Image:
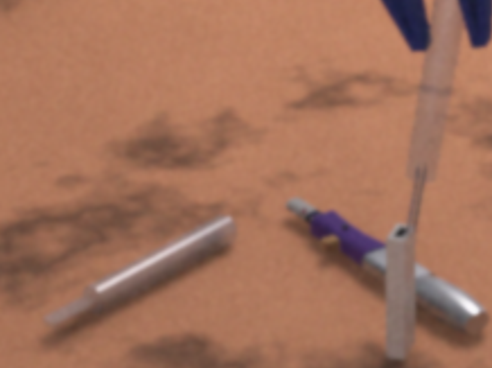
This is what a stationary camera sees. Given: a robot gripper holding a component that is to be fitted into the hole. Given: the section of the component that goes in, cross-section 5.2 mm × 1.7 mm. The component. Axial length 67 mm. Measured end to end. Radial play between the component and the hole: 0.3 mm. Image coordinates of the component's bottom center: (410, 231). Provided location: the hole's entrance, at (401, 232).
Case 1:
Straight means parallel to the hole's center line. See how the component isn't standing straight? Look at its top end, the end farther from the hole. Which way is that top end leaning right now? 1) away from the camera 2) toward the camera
1
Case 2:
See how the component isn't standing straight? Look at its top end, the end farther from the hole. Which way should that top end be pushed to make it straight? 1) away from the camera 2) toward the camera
2
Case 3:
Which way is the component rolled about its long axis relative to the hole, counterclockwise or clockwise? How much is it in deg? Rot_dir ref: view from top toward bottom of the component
Unclear from this view: somewhere between 1° clockwise and 51° counterclockwise. I'd look again from closer, or from another side.
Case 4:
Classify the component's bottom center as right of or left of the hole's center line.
Right
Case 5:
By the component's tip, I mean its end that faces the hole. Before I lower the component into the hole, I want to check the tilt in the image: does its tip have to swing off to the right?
Yes
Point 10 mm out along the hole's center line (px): (401, 196)
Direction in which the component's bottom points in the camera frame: [-0.18, 0.96, 0.23]
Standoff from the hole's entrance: 0.9 mm
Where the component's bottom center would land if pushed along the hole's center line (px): (410, 235)
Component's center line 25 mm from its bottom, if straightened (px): (411, 142)
